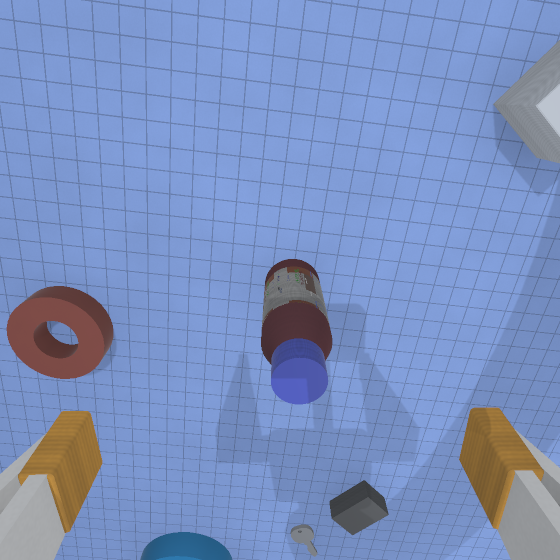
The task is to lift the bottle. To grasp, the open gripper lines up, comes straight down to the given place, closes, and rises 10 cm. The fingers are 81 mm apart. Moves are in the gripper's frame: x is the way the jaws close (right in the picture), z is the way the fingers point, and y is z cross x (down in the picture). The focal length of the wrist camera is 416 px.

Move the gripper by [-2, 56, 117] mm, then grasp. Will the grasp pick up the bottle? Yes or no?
Yes

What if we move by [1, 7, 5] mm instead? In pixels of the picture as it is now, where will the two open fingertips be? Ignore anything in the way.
[115, 444] and [453, 441]

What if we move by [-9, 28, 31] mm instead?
[124, 431] and [379, 429]

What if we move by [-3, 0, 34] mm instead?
[133, 350] and [406, 348]

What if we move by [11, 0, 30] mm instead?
[177, 358] and [459, 356]

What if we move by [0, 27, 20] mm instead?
[141, 454] and [419, 452]

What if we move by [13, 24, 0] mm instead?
[170, 512] and [500, 509]

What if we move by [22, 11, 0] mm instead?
[201, 472] and [549, 469]
